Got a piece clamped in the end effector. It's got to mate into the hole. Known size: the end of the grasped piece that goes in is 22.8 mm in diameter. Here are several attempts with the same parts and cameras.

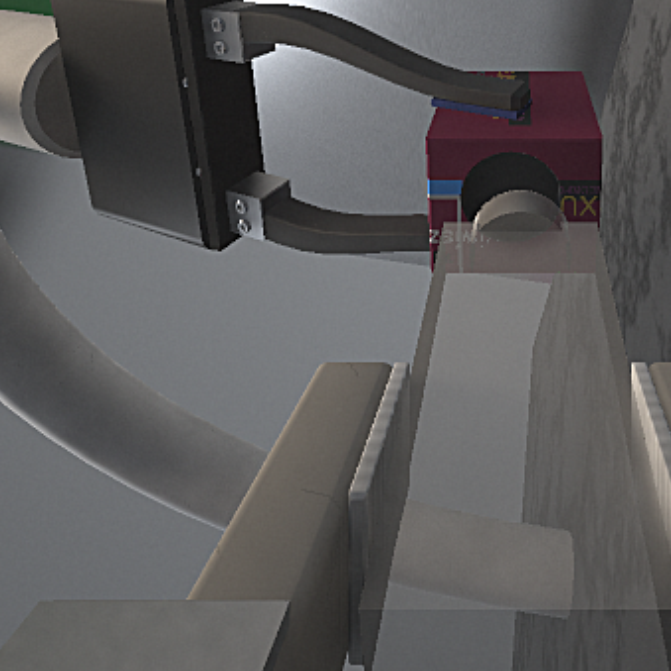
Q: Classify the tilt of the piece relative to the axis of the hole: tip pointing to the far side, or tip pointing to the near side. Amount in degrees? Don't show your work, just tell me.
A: 0 degrees
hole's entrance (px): (511, 198)
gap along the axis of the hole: 14 mm

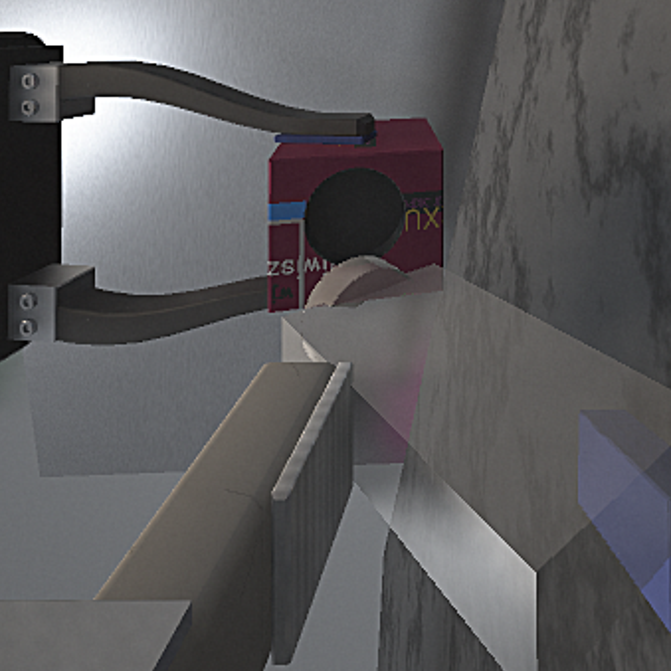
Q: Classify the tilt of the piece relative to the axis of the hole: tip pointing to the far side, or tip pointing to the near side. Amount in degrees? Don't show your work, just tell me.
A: 3 degrees to the far side
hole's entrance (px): (355, 216)
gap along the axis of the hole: 31 mm

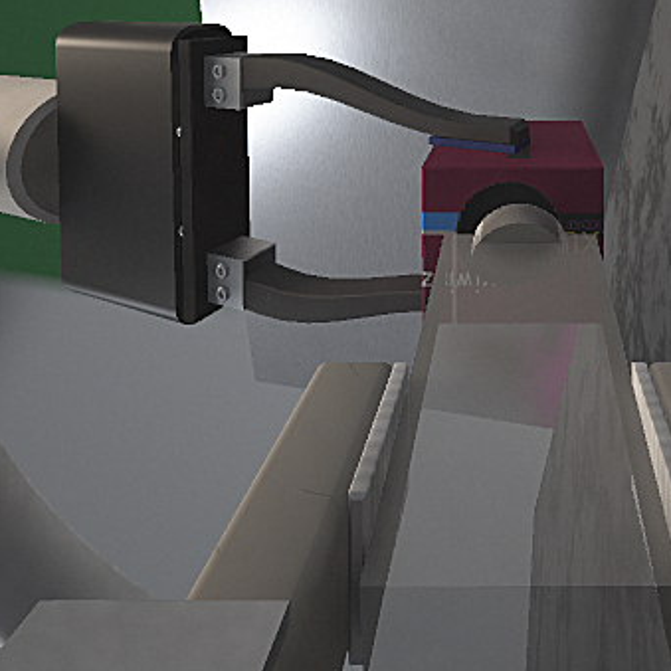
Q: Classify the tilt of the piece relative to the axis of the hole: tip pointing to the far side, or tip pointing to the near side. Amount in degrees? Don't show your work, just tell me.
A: 7 degrees to the near side
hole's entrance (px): (509, 234)
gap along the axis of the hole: 6 mm

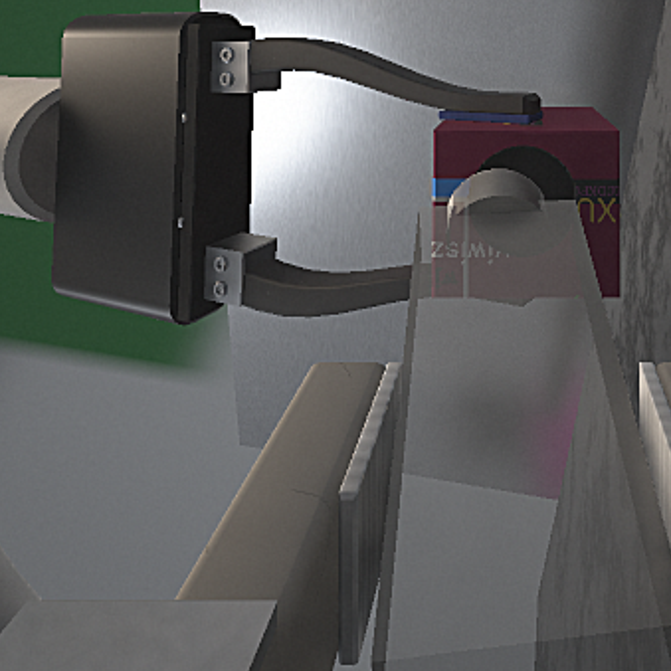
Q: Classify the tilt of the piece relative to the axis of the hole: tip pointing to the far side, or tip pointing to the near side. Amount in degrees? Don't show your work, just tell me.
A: 25 degrees to the near side
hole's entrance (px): (522, 201)
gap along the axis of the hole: 5 mm

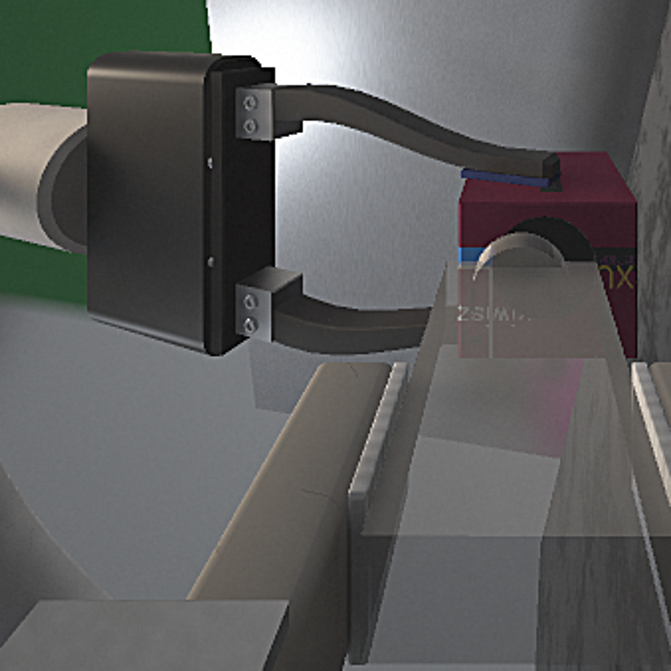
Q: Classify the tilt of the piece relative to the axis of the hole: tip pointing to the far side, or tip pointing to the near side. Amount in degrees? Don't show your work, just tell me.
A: 1 degree to the far side
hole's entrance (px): (544, 268)
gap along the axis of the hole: 8 mm

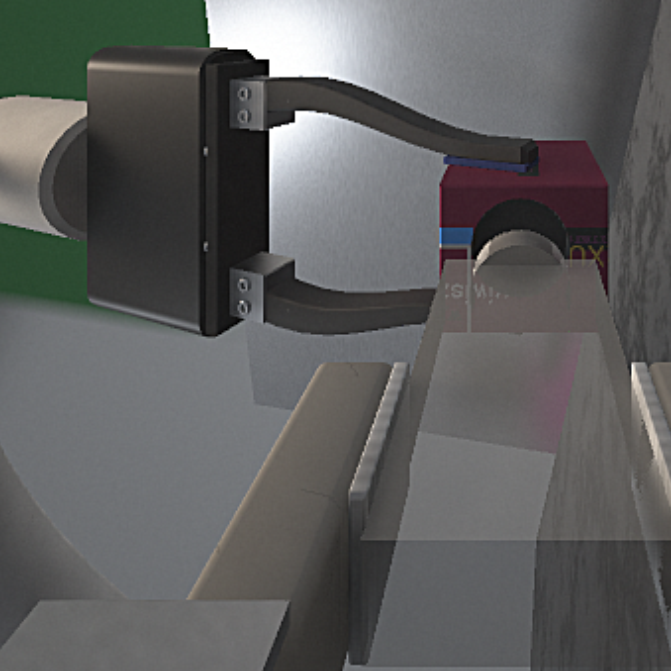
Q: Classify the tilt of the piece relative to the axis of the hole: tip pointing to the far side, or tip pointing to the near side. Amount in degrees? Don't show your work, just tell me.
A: 0 degrees
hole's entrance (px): (520, 248)
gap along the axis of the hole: 16 mm

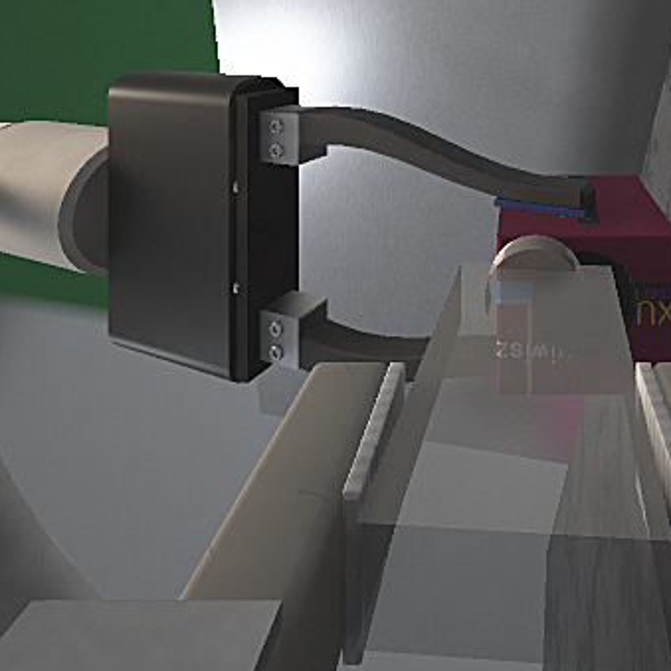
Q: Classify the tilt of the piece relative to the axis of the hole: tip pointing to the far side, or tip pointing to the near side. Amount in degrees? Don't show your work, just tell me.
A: 2 degrees to the far side
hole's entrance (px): (584, 303)
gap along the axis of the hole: 5 mm

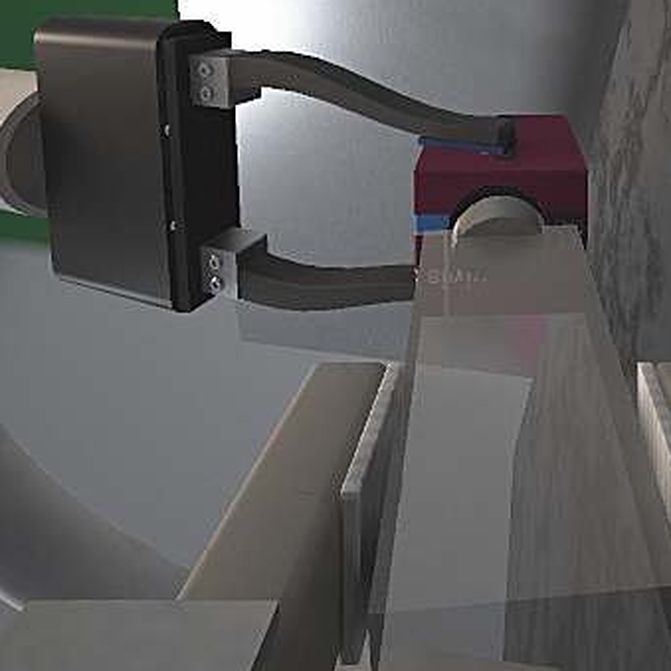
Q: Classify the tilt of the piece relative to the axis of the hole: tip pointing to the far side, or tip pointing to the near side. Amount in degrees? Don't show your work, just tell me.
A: 6 degrees to the near side
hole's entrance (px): (498, 233)
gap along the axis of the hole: 13 mm
